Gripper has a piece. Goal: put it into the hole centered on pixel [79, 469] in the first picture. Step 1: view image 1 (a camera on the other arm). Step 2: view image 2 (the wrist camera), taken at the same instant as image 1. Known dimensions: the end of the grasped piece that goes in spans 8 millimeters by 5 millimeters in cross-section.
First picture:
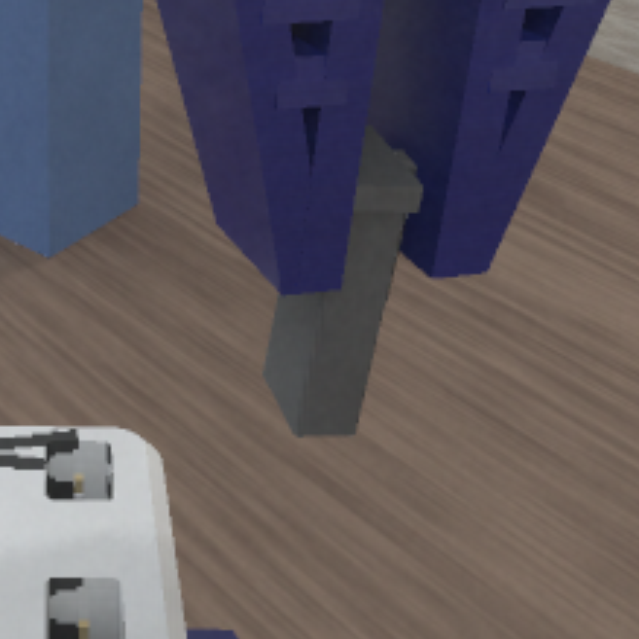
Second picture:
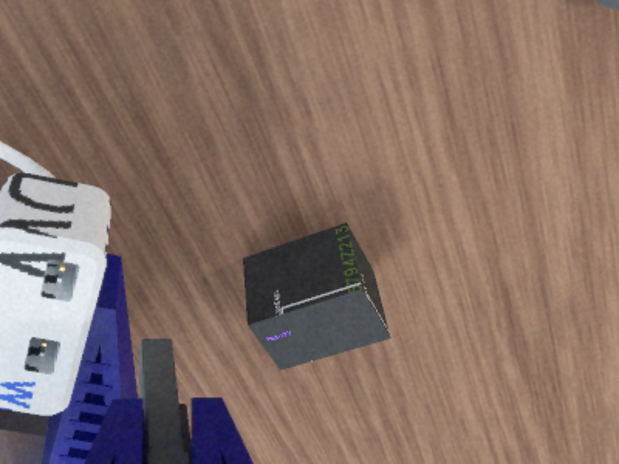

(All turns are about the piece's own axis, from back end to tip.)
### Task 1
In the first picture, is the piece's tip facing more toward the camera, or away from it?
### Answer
away

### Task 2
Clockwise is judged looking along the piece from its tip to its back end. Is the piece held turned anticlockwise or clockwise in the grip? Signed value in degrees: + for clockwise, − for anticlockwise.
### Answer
-4.6
